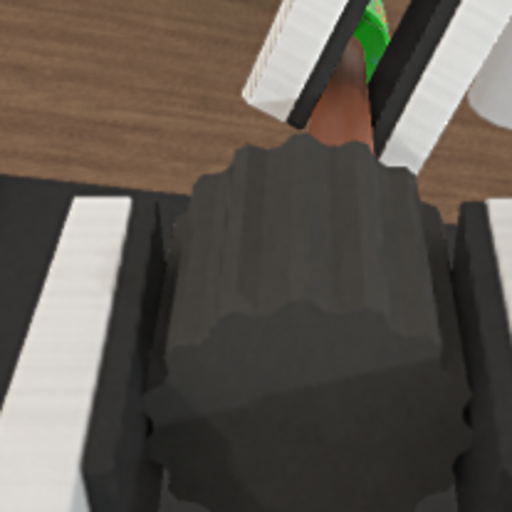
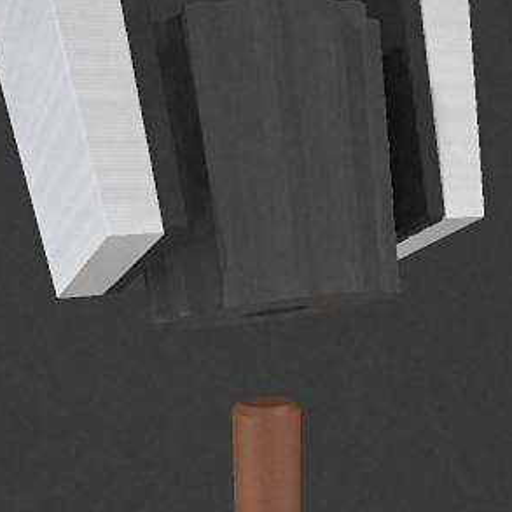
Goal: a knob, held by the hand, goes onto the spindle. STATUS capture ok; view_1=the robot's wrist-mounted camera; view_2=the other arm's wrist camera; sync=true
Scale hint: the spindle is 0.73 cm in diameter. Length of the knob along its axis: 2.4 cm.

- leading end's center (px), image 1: [308, 253]
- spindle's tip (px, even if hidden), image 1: [341, 188]
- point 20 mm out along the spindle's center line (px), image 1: [341, 271]
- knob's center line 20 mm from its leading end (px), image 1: [308, 400]
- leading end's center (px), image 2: [274, 311]
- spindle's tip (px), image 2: [265, 402]
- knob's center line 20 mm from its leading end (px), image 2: [249, 97]
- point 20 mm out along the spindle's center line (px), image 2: [263, 186]
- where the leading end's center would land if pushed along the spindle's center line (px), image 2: [275, 393]
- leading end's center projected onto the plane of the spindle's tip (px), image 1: [310, 220]

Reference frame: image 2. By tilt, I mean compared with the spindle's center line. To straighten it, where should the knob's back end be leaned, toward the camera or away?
It should be leaned toward the camera.

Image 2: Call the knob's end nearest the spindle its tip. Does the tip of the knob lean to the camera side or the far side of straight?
It leans to the camera side, by 10.1°.

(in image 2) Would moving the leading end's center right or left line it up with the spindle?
left

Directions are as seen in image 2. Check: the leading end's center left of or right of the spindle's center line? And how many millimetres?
right, 1 mm

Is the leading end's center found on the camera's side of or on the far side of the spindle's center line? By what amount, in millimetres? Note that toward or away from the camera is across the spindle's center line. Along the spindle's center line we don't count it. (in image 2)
far side, 5 mm

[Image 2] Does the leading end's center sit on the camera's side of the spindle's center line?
no
